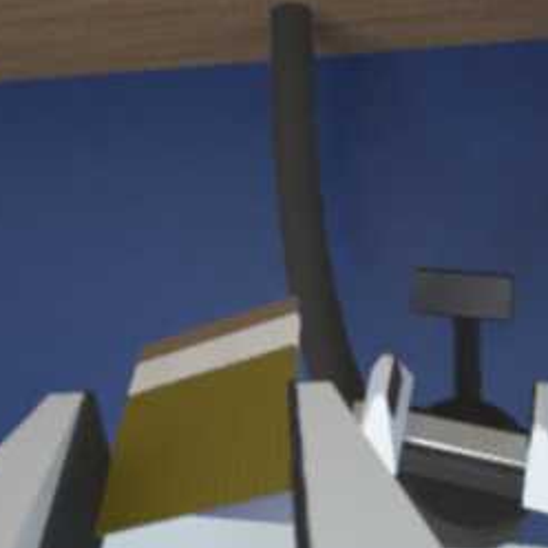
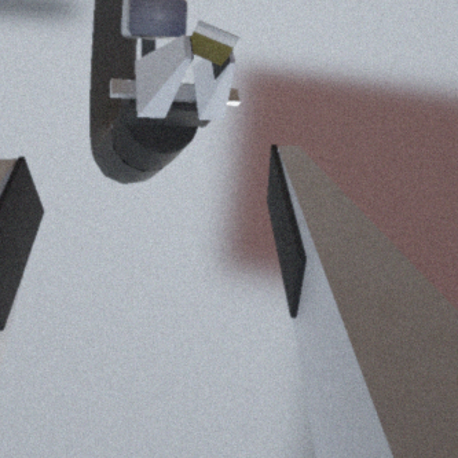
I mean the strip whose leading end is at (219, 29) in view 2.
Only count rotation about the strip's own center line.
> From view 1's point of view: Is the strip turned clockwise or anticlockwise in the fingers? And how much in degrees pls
anticlockwise, 24°
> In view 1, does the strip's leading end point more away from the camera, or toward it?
away
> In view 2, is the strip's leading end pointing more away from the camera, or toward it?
toward
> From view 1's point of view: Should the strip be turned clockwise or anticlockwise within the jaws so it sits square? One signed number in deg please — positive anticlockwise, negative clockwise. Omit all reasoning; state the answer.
-24
